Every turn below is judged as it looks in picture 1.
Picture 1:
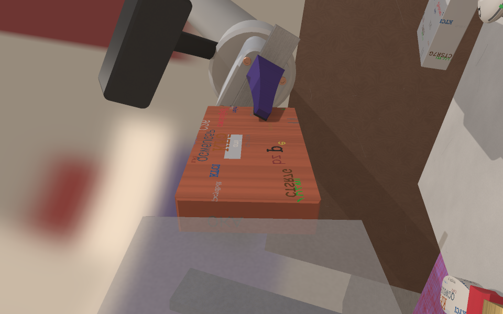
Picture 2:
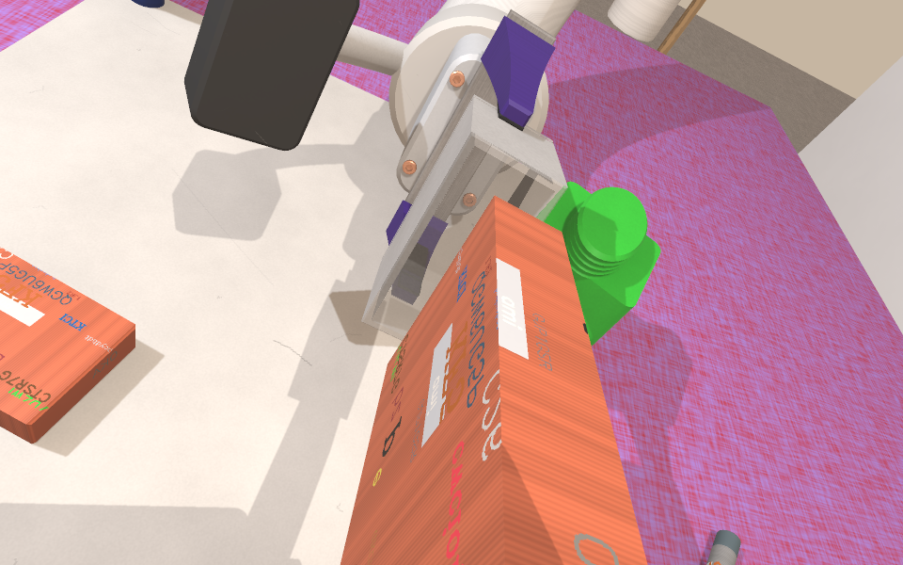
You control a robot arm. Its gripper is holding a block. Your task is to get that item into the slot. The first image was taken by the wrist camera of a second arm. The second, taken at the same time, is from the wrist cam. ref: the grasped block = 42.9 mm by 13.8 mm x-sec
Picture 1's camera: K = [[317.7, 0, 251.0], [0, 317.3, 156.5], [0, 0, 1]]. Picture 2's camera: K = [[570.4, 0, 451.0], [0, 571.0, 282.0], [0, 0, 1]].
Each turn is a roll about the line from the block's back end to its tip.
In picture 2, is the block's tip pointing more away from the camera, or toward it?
Away
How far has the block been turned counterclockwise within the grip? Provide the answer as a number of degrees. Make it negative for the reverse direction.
28
